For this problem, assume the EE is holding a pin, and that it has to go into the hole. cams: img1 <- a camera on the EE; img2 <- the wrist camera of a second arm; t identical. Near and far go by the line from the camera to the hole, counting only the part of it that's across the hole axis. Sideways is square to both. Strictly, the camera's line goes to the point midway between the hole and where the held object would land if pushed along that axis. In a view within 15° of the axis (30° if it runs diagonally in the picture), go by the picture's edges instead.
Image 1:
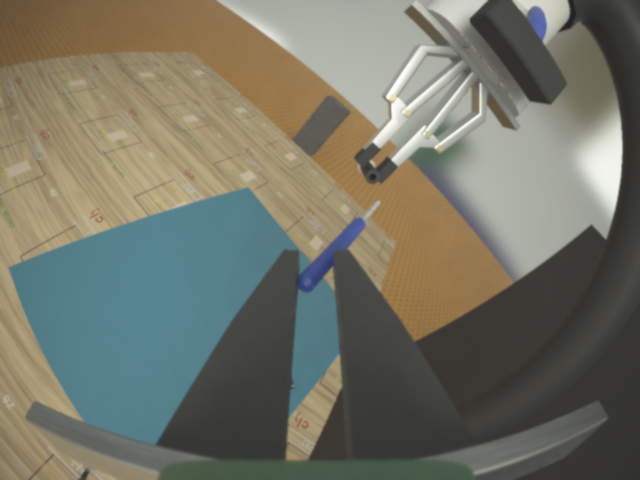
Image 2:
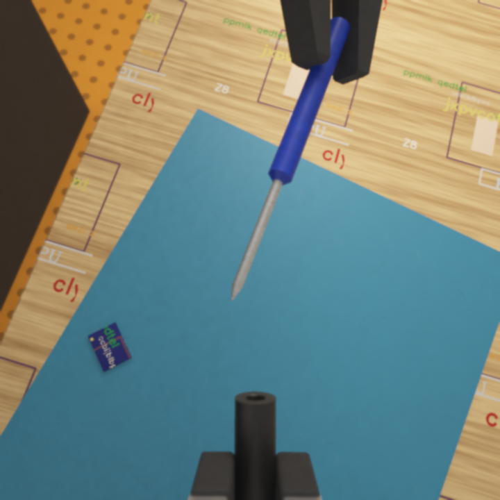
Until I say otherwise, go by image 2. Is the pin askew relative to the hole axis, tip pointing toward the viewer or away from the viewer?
toward
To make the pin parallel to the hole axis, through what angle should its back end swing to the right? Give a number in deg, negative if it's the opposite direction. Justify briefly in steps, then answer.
Tip at (231, 300)
50 mm back along its center line: (293, 142)
If it were straight, that would be at (232, 108)
The difference has a component of 63.4 px to the right
At about 3.62 px/mm, that's 63.4 / 3.62 = 17.5 mm
Its back end leans asin(17.5 / 50) = 20° that way, so its tip points to the left
=> -20
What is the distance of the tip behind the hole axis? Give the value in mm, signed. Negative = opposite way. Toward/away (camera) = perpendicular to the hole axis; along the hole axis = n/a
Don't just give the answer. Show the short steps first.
Image 2: tip at (231, 300), hole at (255, 397)
Image 1: tip at (379, 200), hole at (372, 177)
Let g be the gap along the axis, d the offset away from image 2's camera, and s the offset to the right in image 2
s ≈ -6.0 mm
In image 2 it looks 23.8 mm out along the axis: 0.96 g + 0.29 d + 0.01 s = 23.8
In image 1 it looks -4.3 mm across the axis (right is positive): -0.96 d - 0.27 s = -4.3
Solving: g = 23.0 mm, d = 6.2 mm
=> 6.2
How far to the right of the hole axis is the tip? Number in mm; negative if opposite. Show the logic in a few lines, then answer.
Tip at (231, 300), hole at (255, 397)
Gap along the axis ≈ 23.0 mm
Pushed straight in, it lands at (231, 390)
Its miss has a component of 24.1 px to the left
Scale that way ≈ 3.99 px/mm
Offset = 24.1 / 3.99 = 6.0 mm
=> -6.0
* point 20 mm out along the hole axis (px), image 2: (255, 315)
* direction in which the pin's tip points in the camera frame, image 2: [-0.35, 0.89, -0.30]
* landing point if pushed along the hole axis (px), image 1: (373, 189)
